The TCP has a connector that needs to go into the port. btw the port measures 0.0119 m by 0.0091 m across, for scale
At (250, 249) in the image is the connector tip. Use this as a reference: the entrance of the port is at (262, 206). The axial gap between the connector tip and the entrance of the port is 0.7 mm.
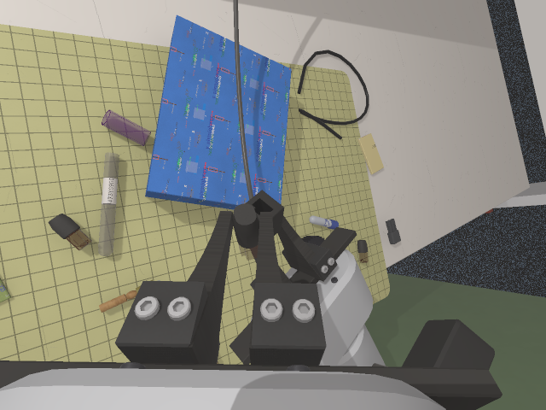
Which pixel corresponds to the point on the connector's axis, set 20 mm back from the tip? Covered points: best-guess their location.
(247, 230)
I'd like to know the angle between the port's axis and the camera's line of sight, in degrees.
32
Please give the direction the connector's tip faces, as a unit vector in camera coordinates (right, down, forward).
[0.01, 0.63, 0.78]
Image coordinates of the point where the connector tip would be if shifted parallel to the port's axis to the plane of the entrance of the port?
(250, 250)
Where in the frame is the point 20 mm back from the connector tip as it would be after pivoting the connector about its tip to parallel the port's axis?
(248, 233)
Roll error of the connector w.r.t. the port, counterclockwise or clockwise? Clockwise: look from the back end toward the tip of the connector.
Clockwise
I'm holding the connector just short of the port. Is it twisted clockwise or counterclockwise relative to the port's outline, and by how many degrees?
Clockwise, 28 degrees.
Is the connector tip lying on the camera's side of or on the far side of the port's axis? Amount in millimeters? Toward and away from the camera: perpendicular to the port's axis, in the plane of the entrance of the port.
28.1 mm to the camera's side
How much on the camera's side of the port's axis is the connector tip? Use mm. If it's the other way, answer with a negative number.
28.1
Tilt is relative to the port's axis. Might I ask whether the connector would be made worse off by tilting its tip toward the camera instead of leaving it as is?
Yes
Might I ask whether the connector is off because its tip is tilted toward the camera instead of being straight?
Yes
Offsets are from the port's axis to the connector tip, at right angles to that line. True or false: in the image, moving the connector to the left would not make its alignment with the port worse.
False
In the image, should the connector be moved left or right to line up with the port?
Right
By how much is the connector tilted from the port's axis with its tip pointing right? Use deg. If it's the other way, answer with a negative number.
2
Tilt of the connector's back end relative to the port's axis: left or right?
Left
